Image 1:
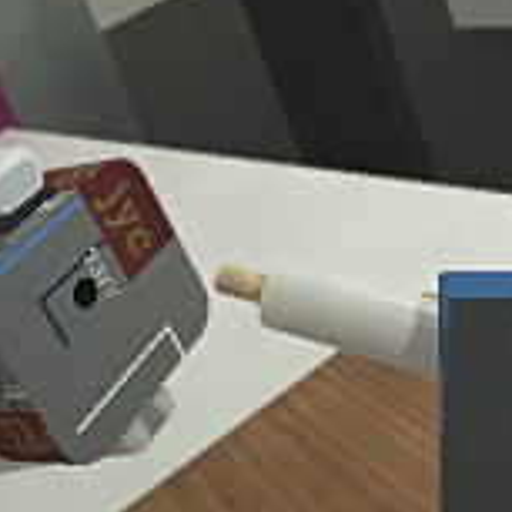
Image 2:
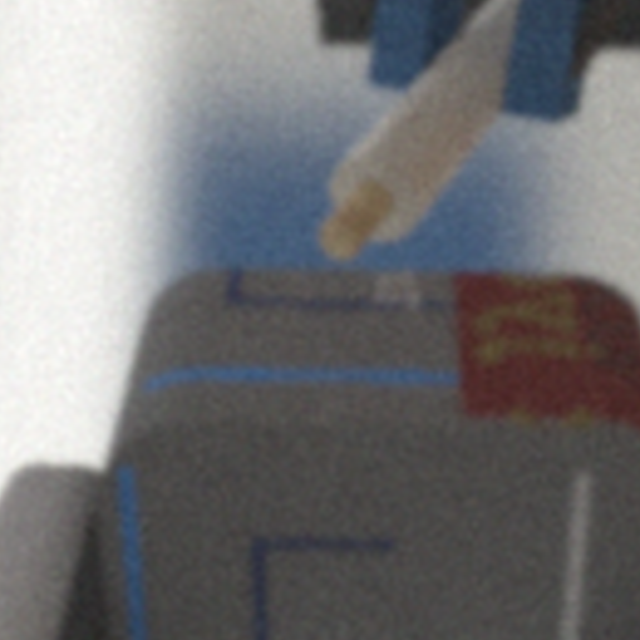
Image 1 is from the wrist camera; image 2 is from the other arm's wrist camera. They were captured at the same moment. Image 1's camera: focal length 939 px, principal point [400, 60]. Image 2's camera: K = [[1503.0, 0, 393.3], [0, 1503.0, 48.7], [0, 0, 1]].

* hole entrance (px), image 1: [85, 293]
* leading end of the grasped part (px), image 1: [222, 278]
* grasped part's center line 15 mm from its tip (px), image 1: [324, 307]
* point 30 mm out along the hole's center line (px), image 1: [242, 282]
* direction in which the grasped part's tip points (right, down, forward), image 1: [-0.93, -0.17, 0.34]
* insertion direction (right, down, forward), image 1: [-0.85, 0.17, 0.50]
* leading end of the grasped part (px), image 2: [338, 241]
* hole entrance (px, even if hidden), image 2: [339, 455]
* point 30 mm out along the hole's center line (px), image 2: [354, 231]
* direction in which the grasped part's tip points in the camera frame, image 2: [-0.38, 0.38, -0.84]
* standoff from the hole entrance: 27.5 mm
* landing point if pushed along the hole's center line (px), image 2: [321, 449]
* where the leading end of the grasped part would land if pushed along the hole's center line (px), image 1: [79, 288]

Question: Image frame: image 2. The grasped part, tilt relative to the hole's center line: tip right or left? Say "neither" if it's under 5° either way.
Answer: left

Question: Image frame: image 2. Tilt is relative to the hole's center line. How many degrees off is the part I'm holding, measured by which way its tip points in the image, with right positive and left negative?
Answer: -22°

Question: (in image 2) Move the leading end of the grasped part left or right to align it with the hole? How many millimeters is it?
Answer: 1.3 mm right

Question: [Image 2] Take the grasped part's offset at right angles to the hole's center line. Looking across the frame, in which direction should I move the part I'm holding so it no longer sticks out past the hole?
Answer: To the right.

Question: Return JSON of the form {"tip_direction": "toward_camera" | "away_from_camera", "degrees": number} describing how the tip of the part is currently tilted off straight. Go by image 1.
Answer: {"tip_direction": "toward_camera", "degrees": 13}

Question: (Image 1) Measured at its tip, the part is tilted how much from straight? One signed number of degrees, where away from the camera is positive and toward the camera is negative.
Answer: -13°
